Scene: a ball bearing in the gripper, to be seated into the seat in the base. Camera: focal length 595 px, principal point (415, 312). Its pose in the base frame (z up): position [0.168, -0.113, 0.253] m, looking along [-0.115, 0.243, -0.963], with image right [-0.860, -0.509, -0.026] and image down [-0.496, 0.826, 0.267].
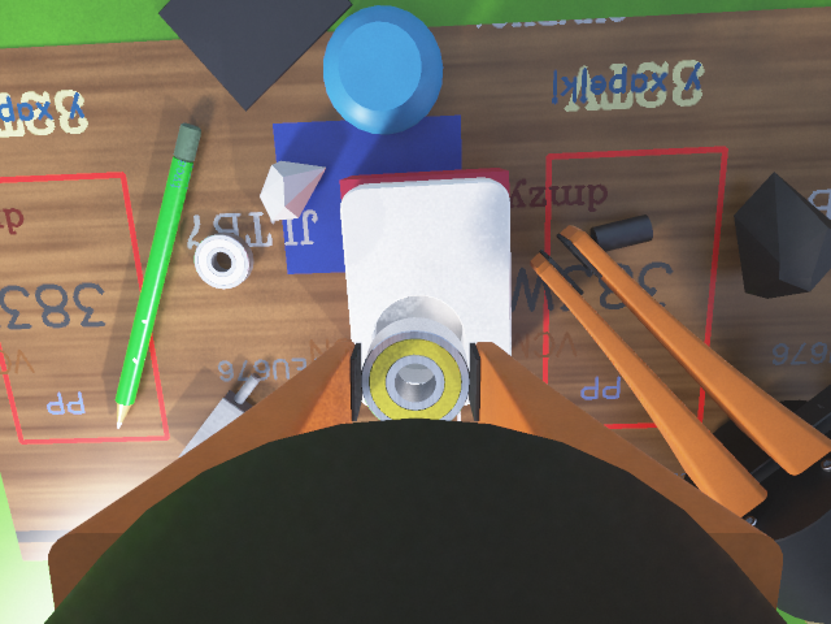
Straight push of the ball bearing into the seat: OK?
Yes. It's lined up and straight, so guide it straight in.

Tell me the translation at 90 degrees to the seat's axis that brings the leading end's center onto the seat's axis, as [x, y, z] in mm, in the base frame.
[-0.1, -0.2, 0.0]

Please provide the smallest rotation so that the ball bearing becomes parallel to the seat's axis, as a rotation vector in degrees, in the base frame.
[0, 0, 0]
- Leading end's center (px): (416, 366)
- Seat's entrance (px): (418, 340)
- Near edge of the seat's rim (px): (421, 295)
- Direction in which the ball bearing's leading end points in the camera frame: [0.03, -0.27, 0.96]
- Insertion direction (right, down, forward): [0.03, -0.27, 0.96]
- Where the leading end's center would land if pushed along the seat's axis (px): (418, 340)
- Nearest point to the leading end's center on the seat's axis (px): (417, 366)
